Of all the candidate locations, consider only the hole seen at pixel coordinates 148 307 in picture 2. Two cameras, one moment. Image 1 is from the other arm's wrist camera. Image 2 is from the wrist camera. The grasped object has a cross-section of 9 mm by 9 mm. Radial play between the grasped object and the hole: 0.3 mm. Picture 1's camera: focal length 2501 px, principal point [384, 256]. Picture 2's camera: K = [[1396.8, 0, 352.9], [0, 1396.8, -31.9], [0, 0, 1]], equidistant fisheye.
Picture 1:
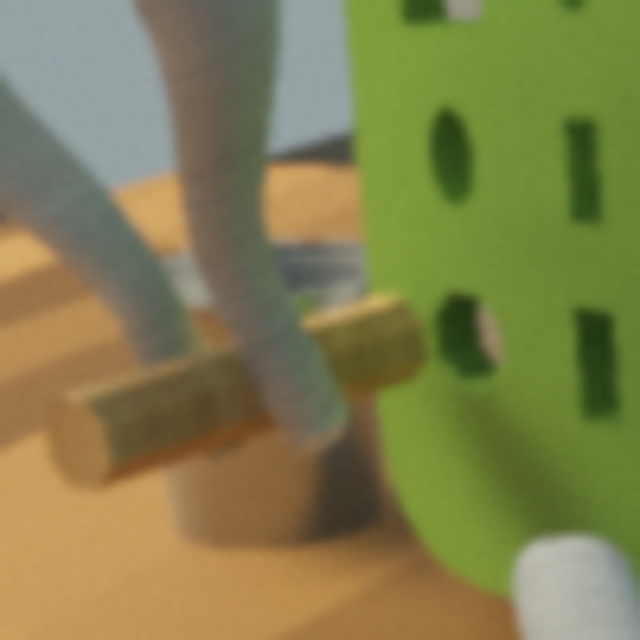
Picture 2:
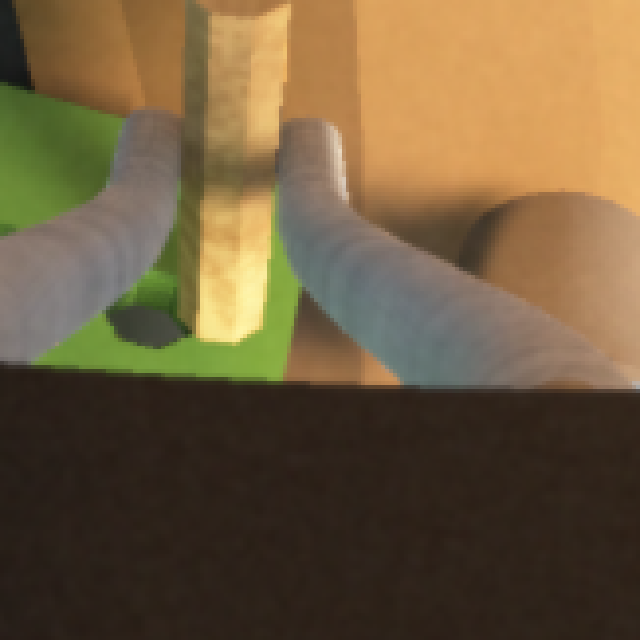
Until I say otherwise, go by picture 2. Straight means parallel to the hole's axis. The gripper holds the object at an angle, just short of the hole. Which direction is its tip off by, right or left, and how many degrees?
Right, 8 degrees
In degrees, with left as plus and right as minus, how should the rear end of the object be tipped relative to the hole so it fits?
-8°
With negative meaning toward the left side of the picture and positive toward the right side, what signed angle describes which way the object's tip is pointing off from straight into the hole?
+8°
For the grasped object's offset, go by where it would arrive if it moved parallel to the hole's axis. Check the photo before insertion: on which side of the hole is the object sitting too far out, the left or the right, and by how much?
The right, 7.7 mm
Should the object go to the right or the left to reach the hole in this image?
The left
